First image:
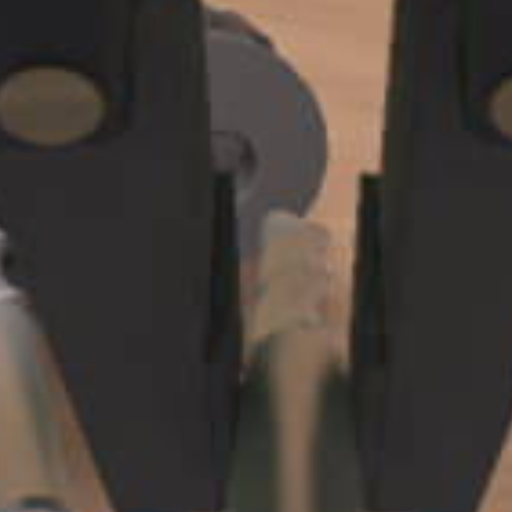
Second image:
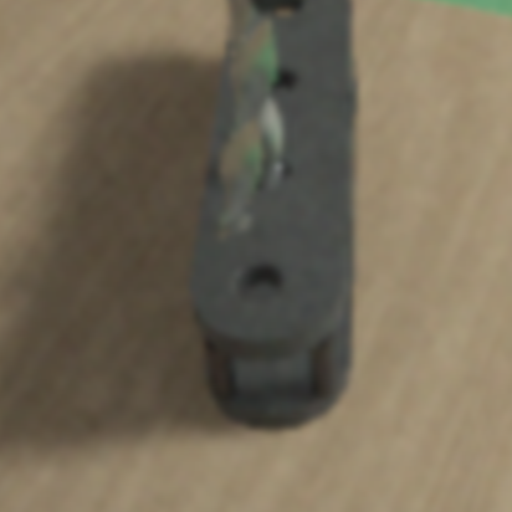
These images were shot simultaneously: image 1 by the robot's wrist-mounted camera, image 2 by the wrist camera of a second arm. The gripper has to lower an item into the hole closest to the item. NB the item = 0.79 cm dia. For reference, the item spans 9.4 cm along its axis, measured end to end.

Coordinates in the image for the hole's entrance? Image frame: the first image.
[219, 170]

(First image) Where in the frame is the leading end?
[296, 232]

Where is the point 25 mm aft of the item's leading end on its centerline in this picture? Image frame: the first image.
[296, 287]

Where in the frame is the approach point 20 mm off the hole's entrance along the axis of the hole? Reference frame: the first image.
[256, 220]

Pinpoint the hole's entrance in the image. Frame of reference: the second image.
[257, 281]

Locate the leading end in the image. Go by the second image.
[231, 228]

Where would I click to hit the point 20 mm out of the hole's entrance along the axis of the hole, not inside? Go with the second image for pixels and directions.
[247, 213]

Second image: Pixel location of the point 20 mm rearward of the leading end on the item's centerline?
[243, 138]

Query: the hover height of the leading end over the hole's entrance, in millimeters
20.3

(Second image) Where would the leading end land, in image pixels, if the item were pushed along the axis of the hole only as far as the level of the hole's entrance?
[242, 298]

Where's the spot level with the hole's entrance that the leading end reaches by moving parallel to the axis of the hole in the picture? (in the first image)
[255, 180]

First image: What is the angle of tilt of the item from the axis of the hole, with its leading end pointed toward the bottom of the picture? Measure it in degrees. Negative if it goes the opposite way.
8

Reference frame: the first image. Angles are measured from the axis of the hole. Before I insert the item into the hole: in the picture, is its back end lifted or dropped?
Lifted

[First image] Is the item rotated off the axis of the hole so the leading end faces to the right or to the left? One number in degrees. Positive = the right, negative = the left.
14

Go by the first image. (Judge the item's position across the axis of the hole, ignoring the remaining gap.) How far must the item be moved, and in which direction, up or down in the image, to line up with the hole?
1.8 mm up

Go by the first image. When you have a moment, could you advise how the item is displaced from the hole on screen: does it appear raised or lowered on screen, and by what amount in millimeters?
Lowered, 1.8 mm

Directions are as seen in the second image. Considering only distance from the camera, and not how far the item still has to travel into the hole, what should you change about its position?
Move it farther from the camera

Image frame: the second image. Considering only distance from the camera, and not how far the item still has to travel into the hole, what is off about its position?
It is too close to the camera
